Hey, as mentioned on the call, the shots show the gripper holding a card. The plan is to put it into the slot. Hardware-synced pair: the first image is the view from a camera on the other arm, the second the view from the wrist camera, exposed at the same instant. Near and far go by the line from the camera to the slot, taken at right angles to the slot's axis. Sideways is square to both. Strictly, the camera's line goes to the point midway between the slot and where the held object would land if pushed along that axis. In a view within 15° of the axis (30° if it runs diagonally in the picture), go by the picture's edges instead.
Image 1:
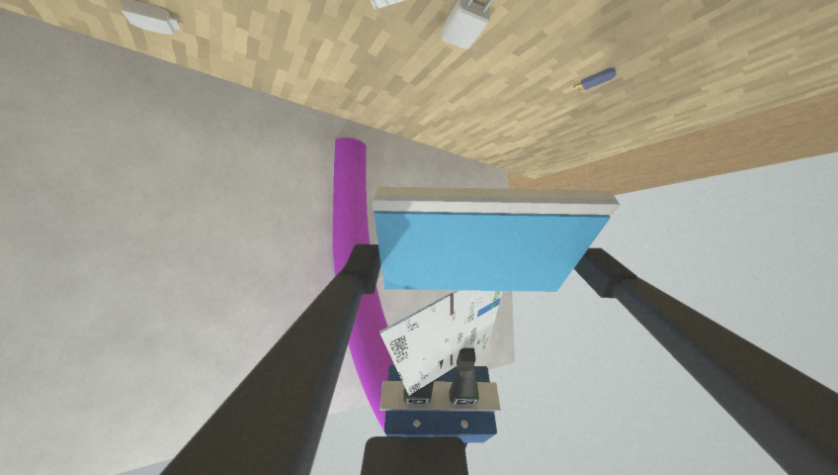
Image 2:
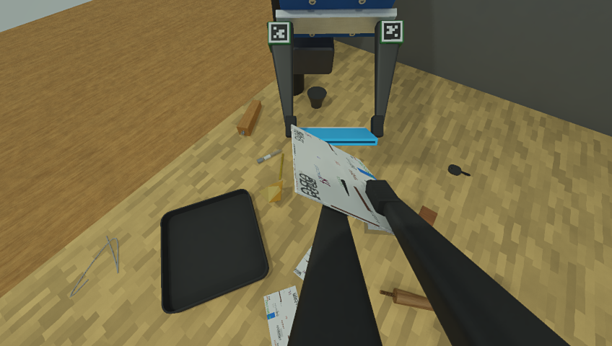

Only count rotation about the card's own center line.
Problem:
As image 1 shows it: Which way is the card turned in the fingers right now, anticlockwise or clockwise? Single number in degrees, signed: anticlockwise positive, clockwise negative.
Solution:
29
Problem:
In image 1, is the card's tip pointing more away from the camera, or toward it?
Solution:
toward
